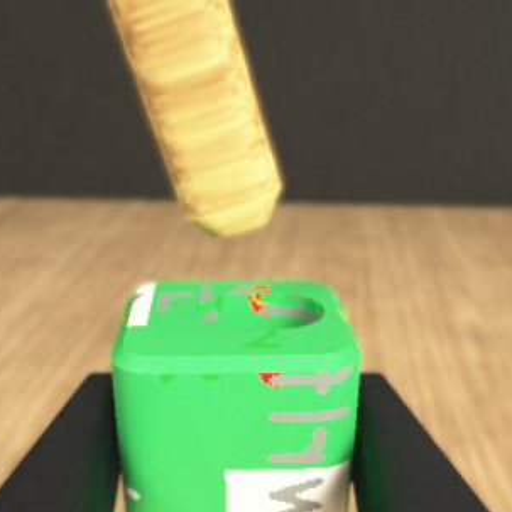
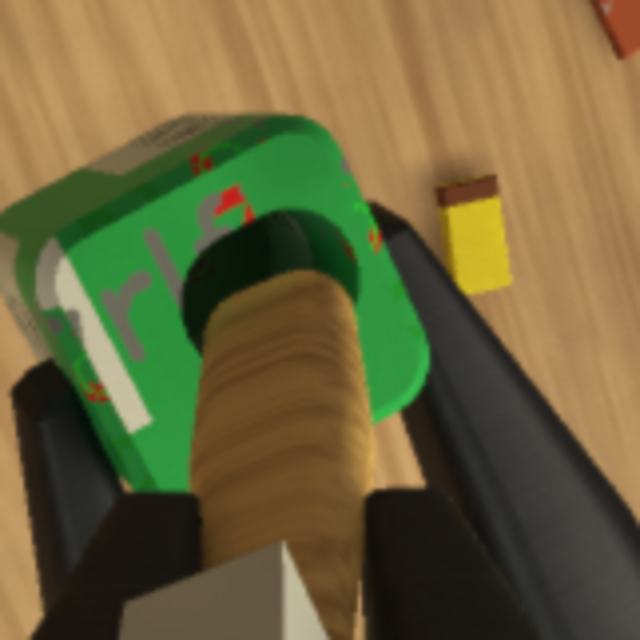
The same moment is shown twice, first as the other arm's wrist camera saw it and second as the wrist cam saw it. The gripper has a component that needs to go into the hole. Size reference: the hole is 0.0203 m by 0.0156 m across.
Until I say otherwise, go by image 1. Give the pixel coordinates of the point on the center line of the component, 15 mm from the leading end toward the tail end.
(208, 126)

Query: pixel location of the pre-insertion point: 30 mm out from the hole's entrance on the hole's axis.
(262, 107)

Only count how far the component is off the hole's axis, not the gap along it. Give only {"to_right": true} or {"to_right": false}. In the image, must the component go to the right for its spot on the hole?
{"to_right": true}

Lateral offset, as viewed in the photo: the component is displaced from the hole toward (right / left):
Left

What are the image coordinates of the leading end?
(240, 226)

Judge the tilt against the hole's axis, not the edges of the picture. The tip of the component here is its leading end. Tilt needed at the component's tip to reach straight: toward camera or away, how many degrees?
Toward, 2°

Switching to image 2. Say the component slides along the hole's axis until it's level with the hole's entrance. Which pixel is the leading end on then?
(245, 307)

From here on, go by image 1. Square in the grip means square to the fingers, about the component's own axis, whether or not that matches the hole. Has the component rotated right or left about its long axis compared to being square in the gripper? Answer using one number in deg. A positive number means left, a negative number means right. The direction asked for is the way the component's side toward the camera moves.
-22

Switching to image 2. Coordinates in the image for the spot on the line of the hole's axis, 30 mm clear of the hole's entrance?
(359, 323)

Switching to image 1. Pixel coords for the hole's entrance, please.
(260, 310)

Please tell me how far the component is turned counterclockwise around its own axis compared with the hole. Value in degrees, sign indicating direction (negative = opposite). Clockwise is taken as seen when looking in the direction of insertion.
-2

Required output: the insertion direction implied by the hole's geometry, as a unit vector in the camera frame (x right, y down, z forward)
[0.00, 0.88, 0.47]

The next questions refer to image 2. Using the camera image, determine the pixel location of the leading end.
(279, 321)

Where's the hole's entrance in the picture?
(271, 292)

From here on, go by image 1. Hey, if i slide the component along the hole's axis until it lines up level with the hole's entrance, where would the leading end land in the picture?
(240, 310)

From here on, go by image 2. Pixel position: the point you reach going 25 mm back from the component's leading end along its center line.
(280, 396)

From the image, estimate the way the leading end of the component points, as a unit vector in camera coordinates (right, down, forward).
[-0.01, -0.40, 0.91]

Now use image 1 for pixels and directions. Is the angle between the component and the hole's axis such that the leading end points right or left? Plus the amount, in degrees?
18 degrees right

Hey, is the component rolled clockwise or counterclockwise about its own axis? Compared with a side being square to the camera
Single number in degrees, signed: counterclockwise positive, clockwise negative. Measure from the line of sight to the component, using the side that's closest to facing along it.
-6
